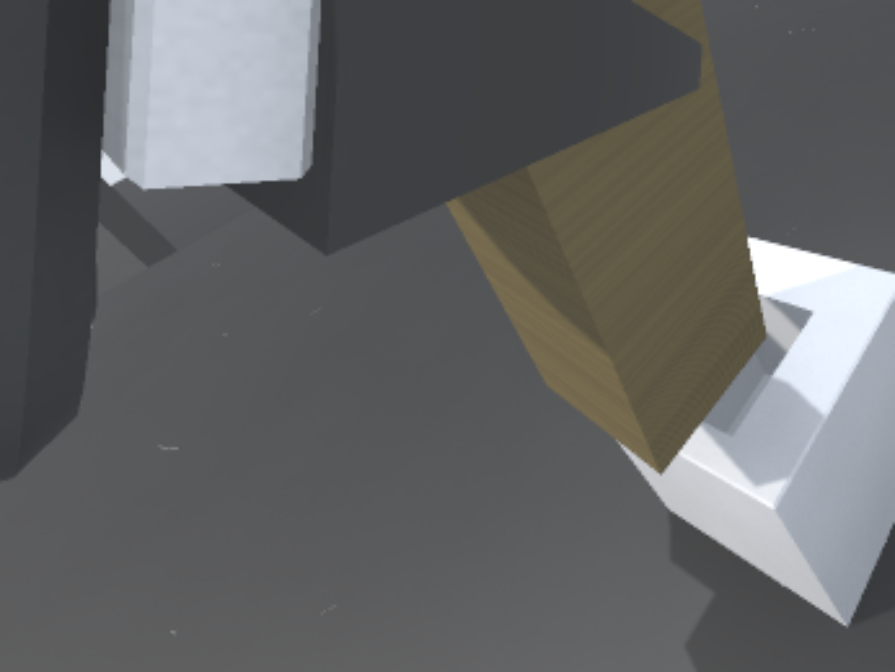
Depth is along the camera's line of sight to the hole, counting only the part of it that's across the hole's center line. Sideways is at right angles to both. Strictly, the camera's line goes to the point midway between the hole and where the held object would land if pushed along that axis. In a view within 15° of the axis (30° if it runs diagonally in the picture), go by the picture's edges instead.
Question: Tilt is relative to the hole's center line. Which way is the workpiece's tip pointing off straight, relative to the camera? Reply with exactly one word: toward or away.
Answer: away
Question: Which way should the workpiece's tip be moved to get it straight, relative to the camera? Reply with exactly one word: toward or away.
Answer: toward
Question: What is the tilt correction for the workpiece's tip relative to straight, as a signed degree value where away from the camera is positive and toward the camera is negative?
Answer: -12.3°
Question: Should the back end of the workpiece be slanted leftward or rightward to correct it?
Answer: It should be slanted leftward.
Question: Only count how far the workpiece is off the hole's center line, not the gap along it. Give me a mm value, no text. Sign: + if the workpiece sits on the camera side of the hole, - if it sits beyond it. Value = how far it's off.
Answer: 7.6
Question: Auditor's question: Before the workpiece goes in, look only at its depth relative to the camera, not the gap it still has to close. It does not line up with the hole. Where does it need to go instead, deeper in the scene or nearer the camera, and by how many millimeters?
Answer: Deeper in the scene, 7.6 mm
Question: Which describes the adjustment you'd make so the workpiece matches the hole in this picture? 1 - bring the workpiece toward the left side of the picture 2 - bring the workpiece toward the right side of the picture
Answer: 2
